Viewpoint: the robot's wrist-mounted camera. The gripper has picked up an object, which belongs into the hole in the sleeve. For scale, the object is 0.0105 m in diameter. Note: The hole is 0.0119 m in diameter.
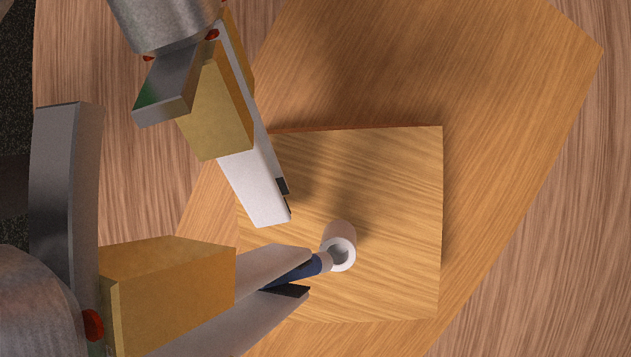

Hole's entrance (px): (337, 254)
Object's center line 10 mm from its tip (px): (312, 264)
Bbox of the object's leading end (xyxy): [316, 251, 333, 271]
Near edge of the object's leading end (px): (327, 252)
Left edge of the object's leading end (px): (316, 258)
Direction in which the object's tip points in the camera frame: [0.62, 0.04, 0.79]
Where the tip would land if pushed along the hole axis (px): (326, 253)
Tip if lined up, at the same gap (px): (336, 263)
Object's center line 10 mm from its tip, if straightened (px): (323, 270)

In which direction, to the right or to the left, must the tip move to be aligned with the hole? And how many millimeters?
Right, 5.6 mm

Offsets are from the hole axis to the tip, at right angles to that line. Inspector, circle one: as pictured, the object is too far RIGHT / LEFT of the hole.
Left

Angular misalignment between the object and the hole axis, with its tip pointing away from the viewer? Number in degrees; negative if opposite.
8

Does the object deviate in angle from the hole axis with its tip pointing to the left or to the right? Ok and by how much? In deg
Right, 34°

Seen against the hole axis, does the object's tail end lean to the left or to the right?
Left
